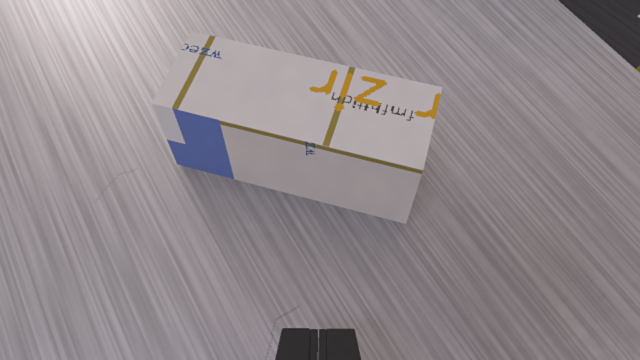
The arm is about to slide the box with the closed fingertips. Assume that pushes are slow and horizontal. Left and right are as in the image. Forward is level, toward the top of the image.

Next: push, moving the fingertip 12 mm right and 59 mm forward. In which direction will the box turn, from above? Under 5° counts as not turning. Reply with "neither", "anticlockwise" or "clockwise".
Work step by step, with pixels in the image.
The push goes from [318, 349] to [363, 124].
In the image, it goes mostly up.
The center of mass is at [300, 128]. Projected to the push's height, it's at [299, 119].
The push's line passes right of the center of mass.
Pushing up, right of the center of mass, turns it counterclockwise.
Answer: anticlockwise
